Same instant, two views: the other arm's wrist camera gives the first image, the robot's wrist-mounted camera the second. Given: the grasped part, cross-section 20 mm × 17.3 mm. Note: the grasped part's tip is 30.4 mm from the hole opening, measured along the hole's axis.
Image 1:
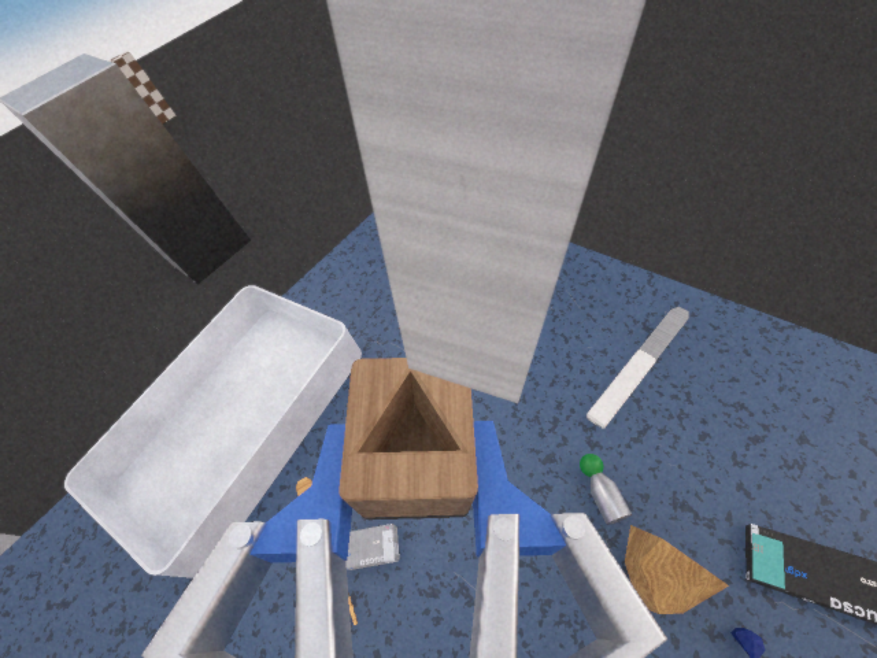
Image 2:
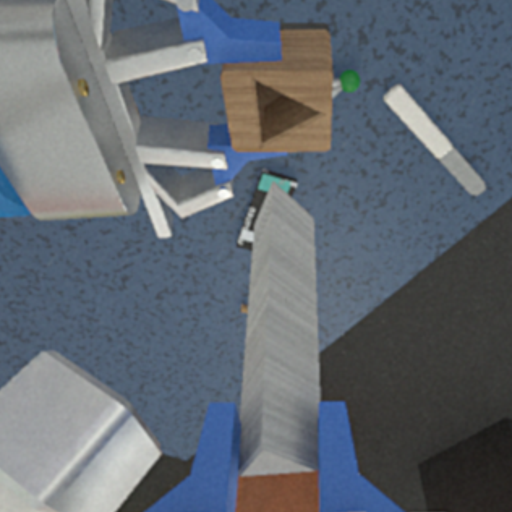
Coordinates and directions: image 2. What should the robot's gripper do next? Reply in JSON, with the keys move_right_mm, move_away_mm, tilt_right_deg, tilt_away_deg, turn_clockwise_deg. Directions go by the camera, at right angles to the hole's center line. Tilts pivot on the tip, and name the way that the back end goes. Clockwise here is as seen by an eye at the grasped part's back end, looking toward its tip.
{"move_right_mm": -1.7, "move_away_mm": -13.0, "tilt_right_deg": 0, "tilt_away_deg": 2, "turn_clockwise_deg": -22}
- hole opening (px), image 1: (409, 421)
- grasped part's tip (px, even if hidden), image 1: (471, 359)
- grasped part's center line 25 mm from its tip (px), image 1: (477, 268)
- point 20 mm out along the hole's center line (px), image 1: (403, 387)
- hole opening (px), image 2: (279, 115)
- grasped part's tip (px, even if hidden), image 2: (280, 207)
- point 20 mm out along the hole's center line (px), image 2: (277, 153)
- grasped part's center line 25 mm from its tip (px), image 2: (278, 265)
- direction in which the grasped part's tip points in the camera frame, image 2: [-0.02, -0.78, 0.62]
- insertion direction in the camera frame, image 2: [-0.01, -0.81, 0.59]
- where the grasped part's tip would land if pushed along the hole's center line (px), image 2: (282, 147)
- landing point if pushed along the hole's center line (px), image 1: (463, 418)

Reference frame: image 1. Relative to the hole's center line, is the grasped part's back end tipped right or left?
left

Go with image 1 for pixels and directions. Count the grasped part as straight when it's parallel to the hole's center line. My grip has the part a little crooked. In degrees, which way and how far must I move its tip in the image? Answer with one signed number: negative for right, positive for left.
2°
